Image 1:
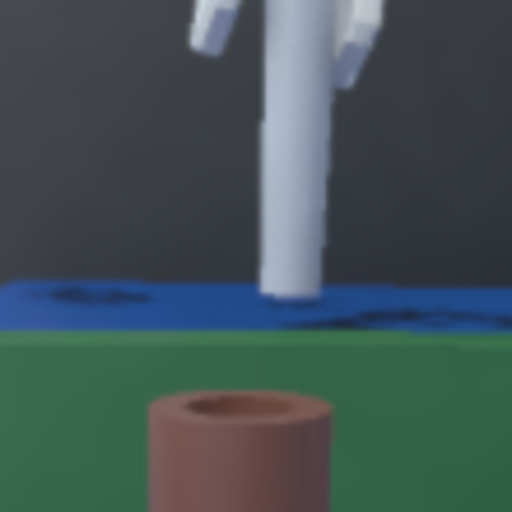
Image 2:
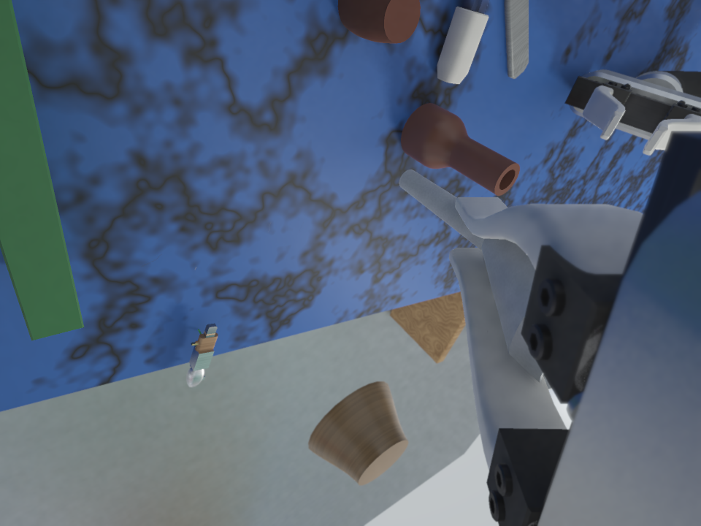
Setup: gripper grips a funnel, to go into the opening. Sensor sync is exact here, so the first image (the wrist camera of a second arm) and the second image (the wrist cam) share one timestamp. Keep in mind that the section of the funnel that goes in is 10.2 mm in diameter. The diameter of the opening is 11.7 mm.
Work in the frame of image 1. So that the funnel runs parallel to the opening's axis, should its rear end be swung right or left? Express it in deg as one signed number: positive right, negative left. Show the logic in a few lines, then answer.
Tip at [290, 293]
30 mm back along its center line: [298, 79]
If it were straight, that would be at [292, 79]
The difference has a component of 6.2 px right
At about 7.19 px/mm, that's 6.2 / 7.19 = 0.9 mm
Its rear end leans asin(0.9 / 30) = 2° that way, so its tip points left
Answer: -2

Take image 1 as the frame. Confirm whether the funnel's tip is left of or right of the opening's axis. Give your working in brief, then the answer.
Tip at [290, 293], opening at [240, 406]
Gap along the axis ≈ 1.2 mm
Pushed straight in, it lands at [290, 302]
Its miss has a component of 47.3 px right
Scale that way ≈ 8.22 px/mm
Offset = 47.3 / 8.22 = 5.8 mm
Answer: Right

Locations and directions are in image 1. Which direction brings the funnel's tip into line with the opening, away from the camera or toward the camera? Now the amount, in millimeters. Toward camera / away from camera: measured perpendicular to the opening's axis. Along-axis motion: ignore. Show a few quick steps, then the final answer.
Image 1: tip at [290, 293], opening at [240, 406]
Image 2: tip at [407, 179], opening at [507, 179]
Let g be the gap along the axis, d the offset away from image 1's camera, and s the offset to the right in image 1
s ≈ 5.8 mm
In image 1 it looks 16.1 mm out along the axis: 0.98 g + 0.19 d = 16.1
In image 2 it looks -32.2 mm out along the axis: 0.9 g - 0.41 d - 0.13 s = -32.2
Solving: g = 1.1 mm, d = 79.1 mm
Answer: Toward, 79.1 mm
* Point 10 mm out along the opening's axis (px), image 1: [241, 309]
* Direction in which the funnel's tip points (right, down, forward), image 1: [-0.03, 0.99, 0.11]
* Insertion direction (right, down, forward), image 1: [0.00, 0.99, 0.17]
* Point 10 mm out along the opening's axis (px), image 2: [523, 188]
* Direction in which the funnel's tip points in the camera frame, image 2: [-0.53, -0.56, 0.63]
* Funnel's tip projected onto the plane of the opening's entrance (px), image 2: [405, 177]
